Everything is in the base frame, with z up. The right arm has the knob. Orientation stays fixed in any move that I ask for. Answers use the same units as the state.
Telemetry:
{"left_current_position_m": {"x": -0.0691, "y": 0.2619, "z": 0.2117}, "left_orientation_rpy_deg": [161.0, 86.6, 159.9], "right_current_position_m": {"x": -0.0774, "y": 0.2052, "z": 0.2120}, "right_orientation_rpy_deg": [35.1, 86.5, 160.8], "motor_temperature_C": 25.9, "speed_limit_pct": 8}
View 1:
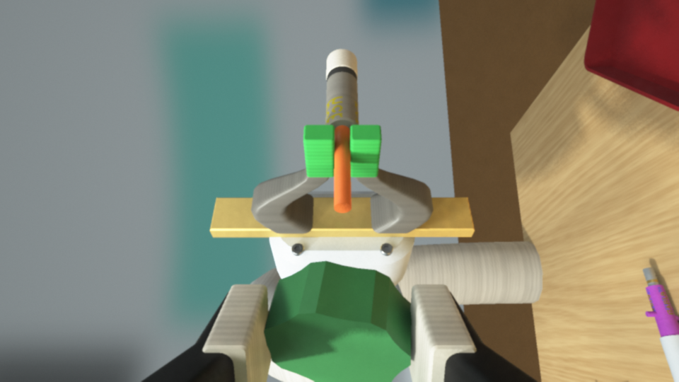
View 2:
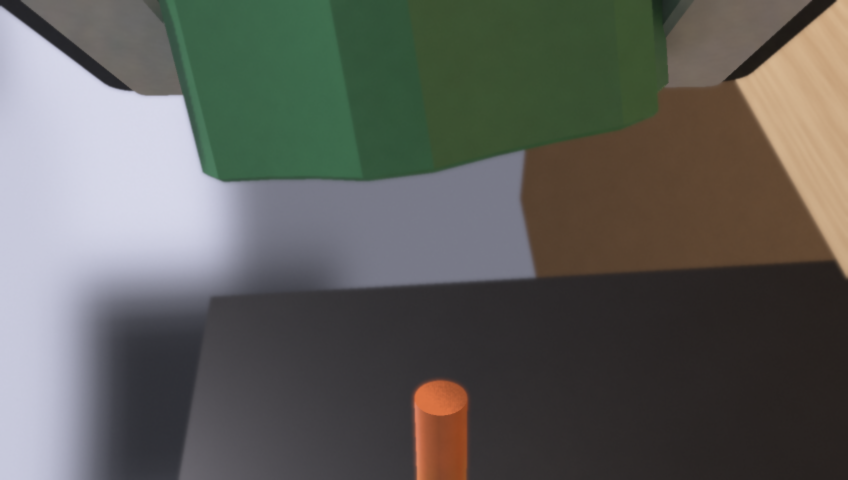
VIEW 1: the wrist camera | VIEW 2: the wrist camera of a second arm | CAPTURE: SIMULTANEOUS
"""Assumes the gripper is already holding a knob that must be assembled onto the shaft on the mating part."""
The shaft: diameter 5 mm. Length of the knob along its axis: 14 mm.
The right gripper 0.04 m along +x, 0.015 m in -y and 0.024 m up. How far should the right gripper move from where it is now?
{"x": 0.0400, "y": -0.0150, "z": 0.0240}
